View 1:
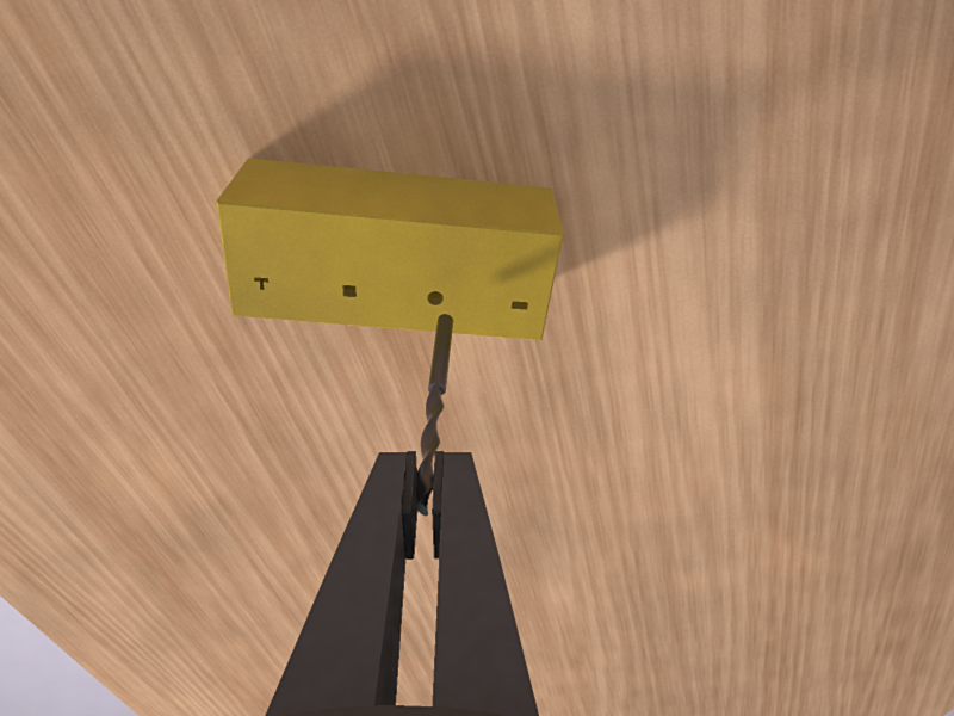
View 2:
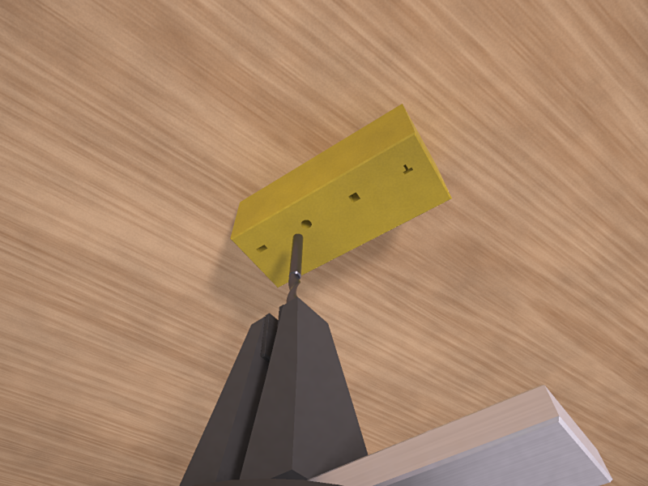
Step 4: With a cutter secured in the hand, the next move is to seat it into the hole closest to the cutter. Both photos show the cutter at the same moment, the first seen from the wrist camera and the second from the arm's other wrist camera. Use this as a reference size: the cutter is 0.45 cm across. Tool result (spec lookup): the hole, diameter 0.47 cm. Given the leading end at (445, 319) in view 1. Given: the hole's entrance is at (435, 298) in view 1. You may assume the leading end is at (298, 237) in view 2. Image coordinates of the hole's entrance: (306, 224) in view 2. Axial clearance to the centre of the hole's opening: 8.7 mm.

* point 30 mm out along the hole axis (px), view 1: (431, 362)
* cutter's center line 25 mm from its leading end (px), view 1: (438, 381)
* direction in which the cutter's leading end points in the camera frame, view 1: [0.04, -0.65, 0.75]
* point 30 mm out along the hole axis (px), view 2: (304, 269)
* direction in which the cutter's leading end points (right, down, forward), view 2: [-0.01, -0.52, 0.85]
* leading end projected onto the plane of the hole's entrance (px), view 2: (298, 225)
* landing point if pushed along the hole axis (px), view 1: (446, 302)
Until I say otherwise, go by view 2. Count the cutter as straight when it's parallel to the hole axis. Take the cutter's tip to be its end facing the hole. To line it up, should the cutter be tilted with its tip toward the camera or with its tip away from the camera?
Tilt it 5° with its tip toward the camera.
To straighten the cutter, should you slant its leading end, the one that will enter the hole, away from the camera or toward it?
toward
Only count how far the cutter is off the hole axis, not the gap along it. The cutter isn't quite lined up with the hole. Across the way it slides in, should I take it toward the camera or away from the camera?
toward
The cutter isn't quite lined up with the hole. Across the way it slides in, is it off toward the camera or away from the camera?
away
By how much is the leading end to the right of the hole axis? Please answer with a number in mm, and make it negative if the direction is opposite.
-3
